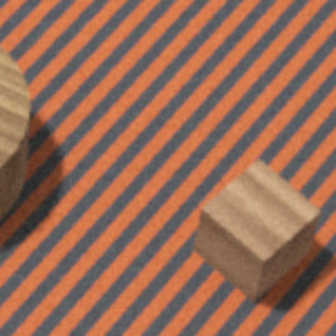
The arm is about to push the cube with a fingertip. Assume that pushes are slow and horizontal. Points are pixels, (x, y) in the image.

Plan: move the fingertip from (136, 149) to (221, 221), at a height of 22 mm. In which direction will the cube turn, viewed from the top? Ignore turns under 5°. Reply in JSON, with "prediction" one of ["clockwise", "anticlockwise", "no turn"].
{"prediction": "anticlockwise"}
